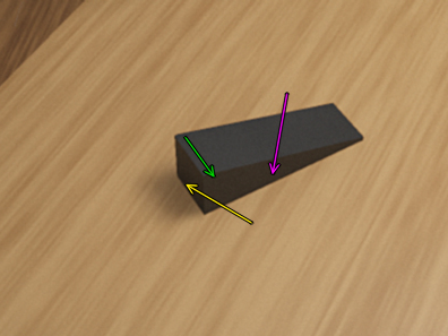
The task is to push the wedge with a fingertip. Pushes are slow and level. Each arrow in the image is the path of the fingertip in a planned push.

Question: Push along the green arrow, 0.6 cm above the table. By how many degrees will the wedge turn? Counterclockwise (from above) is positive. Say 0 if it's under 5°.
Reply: 30
